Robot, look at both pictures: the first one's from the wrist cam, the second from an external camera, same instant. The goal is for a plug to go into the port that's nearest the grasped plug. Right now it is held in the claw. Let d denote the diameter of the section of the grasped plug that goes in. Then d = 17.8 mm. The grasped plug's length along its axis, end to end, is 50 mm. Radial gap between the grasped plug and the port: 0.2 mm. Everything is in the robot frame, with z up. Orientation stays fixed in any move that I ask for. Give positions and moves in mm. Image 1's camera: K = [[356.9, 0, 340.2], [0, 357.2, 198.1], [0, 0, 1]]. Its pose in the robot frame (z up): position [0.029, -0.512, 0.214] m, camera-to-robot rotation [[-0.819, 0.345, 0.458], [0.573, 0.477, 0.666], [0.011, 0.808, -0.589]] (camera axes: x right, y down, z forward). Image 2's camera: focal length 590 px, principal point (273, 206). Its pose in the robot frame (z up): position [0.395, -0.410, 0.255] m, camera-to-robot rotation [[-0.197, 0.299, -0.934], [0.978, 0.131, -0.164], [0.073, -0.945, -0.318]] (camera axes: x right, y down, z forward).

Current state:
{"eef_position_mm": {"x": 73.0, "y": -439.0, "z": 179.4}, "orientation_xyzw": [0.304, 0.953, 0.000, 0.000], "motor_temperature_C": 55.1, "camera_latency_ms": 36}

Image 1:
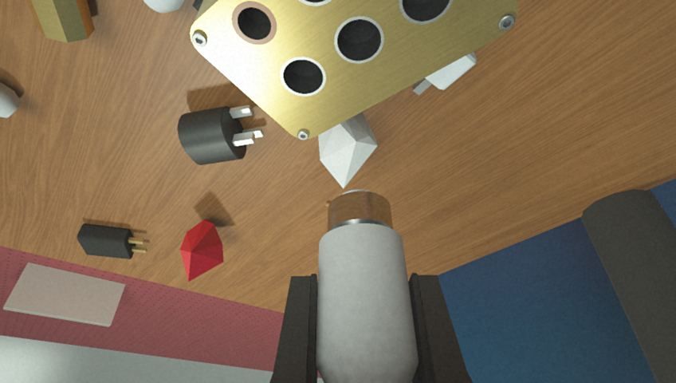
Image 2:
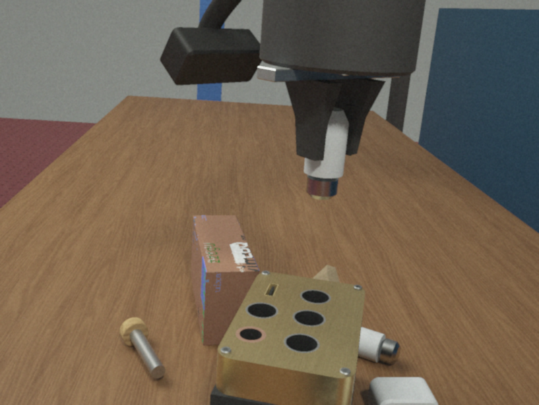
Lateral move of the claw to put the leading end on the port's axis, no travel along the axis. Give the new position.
{"x": 68.9, "y": -438.9, "z": 179.4}
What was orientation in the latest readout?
[0.304, 0.953, 0.000, 0.000]
